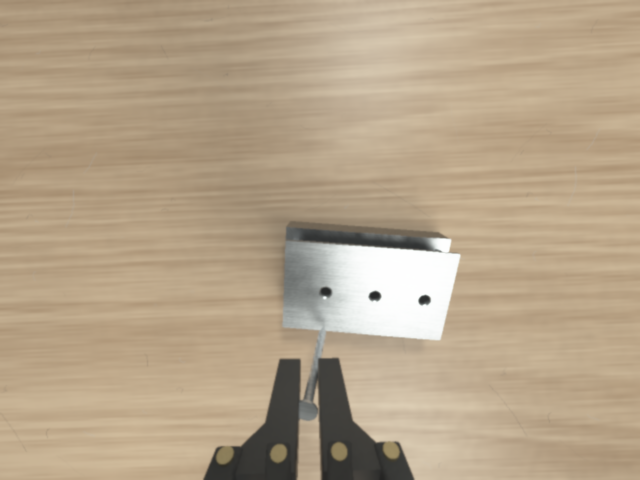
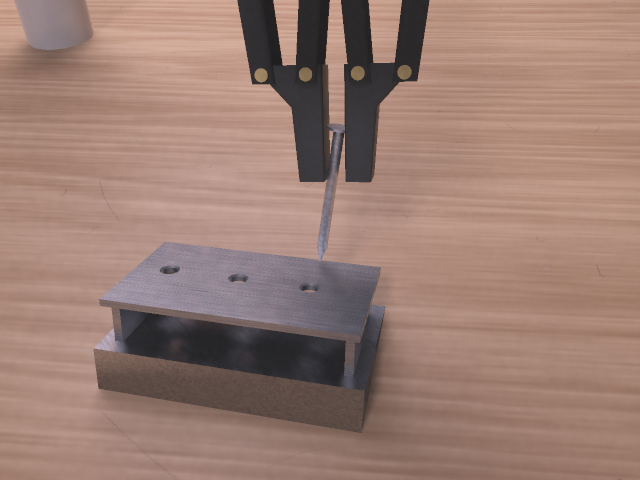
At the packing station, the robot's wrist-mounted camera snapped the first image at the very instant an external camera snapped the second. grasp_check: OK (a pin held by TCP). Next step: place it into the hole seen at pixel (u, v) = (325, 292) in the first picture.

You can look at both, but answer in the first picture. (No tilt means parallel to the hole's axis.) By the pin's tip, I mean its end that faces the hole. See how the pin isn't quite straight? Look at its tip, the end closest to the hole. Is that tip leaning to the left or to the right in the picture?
Right
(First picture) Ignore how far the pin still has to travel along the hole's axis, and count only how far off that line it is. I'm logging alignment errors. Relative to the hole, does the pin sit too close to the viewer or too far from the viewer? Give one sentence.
It sits too far from the viewer.
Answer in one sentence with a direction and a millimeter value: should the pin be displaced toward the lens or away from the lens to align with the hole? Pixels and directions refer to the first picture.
It should be displaced 20.2 mm toward the lens.
